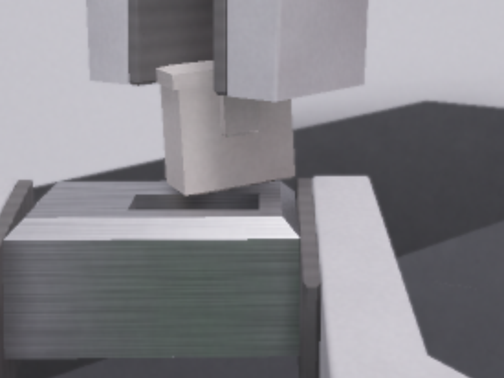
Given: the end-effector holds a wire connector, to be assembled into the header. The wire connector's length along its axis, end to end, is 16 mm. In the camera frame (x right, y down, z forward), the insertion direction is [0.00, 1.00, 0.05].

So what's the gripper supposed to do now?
Tilt the wire connector's tail end 3° right and 2° to the far side, pivoting on its leading end. Turn it 24° clockwise, as seen from its tail end. Shift the wire connector 4.6 mm left and 7.9 mm to the near side. Then slide it straight in.

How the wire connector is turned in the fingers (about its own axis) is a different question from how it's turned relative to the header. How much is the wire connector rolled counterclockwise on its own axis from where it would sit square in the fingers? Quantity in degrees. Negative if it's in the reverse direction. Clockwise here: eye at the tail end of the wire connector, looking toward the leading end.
-27
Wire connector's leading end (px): (230,181)
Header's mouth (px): (195,201)
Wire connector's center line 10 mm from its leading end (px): (226,107)
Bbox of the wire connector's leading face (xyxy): [166, 166, 295, 197]
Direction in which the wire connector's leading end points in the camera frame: [0.05, 0.99, 0.09]

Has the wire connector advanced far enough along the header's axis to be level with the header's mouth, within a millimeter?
Yes
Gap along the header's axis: 0.7 mm
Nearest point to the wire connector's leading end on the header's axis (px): (195,196)
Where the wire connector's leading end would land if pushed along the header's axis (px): (231,186)
